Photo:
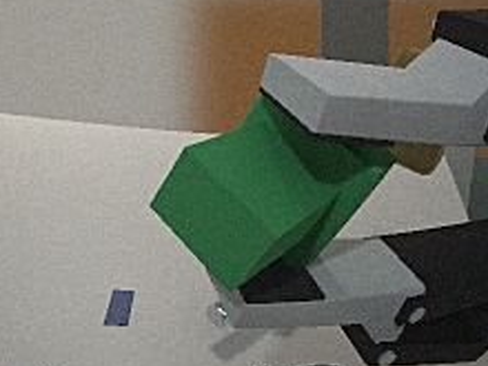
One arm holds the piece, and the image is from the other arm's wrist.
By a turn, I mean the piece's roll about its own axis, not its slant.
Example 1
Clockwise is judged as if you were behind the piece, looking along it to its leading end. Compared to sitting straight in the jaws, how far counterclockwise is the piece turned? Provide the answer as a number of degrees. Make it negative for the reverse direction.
16
